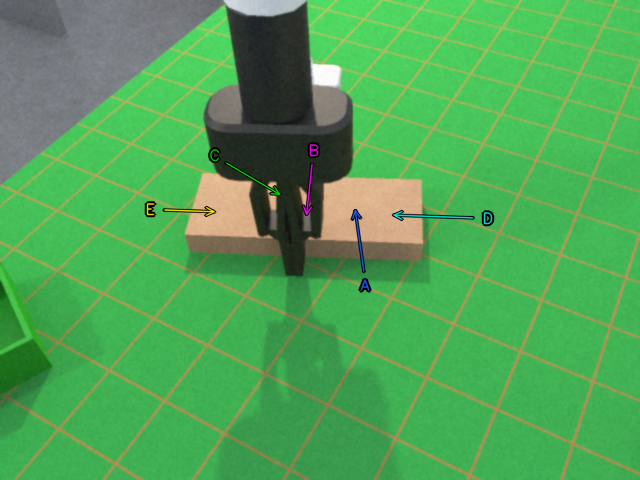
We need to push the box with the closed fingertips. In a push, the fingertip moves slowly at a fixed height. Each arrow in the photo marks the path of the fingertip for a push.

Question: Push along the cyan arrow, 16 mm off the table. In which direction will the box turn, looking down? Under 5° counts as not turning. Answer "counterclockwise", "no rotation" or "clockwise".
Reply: no rotation
